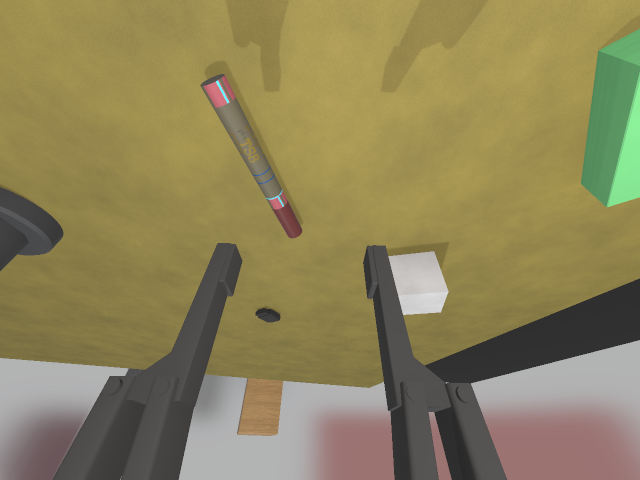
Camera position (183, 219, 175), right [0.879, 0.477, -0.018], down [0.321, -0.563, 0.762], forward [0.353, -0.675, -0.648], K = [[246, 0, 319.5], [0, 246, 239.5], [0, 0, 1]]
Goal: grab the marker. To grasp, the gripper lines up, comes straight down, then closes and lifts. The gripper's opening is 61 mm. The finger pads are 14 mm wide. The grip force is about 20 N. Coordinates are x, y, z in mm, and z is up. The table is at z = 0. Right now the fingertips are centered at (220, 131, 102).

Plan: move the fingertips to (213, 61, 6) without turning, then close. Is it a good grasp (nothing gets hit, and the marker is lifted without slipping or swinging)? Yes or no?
Yes

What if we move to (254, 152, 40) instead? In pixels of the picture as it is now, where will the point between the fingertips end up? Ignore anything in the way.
(370, 174)

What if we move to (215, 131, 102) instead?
(292, 249)

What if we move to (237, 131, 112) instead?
(332, 279)

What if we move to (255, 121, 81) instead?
(348, 251)

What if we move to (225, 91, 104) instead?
(280, 292)

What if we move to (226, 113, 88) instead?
(300, 253)

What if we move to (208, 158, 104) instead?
(305, 209)
